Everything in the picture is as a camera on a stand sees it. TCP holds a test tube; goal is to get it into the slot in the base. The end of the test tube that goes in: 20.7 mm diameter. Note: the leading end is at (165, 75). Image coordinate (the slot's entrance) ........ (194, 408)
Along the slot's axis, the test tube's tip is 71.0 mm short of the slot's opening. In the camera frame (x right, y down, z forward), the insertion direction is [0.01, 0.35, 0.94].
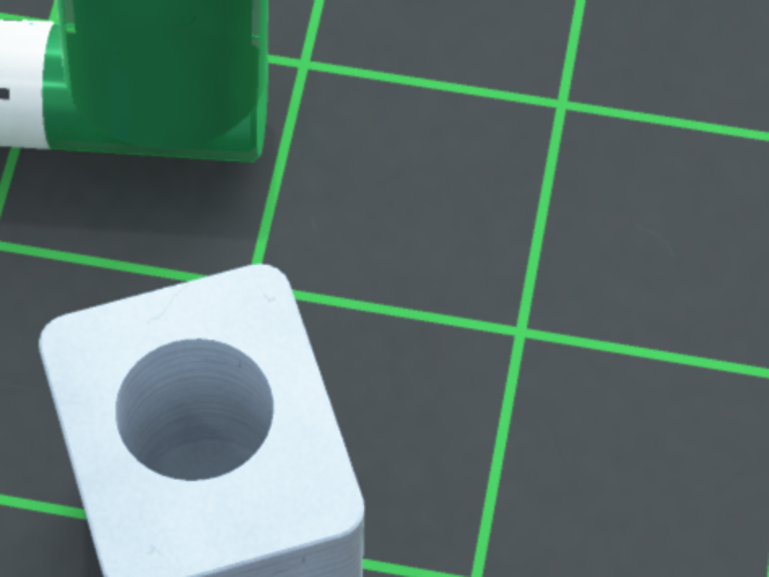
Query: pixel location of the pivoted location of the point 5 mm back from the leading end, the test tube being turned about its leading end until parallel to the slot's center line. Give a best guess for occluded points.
(161, 44)

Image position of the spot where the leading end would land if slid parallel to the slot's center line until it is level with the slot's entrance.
(209, 394)

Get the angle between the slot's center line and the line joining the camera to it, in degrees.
27

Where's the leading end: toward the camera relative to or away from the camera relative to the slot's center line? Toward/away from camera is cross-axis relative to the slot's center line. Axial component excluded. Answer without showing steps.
Away

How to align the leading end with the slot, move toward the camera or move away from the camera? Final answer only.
Toward

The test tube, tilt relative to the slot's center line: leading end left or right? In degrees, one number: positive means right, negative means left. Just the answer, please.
-4

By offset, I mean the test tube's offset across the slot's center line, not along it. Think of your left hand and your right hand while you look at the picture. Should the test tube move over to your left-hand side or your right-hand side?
It should move over to the left-hand side.

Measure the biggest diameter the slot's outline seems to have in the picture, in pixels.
159

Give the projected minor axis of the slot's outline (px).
141

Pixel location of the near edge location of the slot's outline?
(204, 480)

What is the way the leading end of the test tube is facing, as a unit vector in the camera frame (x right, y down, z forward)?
[-0.04, 0.44, 0.90]
